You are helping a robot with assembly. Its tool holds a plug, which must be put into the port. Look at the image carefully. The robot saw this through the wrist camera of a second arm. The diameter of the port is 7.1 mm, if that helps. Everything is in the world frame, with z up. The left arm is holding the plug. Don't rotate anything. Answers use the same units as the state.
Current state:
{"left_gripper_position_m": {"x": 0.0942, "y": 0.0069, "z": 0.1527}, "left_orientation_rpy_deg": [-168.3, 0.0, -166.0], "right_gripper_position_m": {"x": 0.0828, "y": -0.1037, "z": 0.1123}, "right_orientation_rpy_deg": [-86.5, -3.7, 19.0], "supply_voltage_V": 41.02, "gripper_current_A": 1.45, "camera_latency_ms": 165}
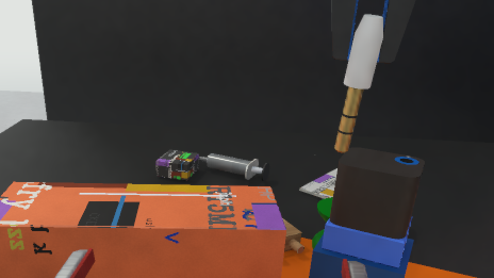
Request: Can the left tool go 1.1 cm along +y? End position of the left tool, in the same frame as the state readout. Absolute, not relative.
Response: {"x": 0.0942, "y": 0.0179, "z": 0.1527}
